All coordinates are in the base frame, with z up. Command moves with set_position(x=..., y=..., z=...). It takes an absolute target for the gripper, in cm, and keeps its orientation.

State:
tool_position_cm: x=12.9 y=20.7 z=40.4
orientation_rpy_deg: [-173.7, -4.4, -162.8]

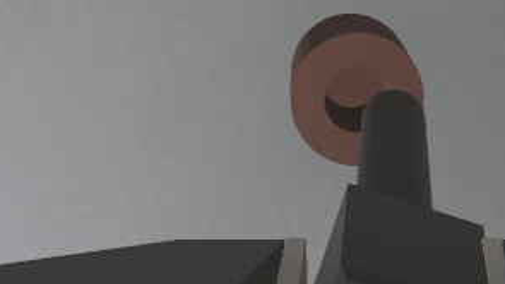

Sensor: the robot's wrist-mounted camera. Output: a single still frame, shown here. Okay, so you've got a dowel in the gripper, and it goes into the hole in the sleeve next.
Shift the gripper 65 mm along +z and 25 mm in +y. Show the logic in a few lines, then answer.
Now at x=12.9 y=20.7 z=40.4
Move by x=0.0 y=2.5 z=6.5
x: 12.9 + 0.0 = 12.9
y: 20.7 + 2.5 = 23.2
z: 40.4 + 6.5 = 46.9
So: set_position(x=12.9, y=23.2, z=46.9)
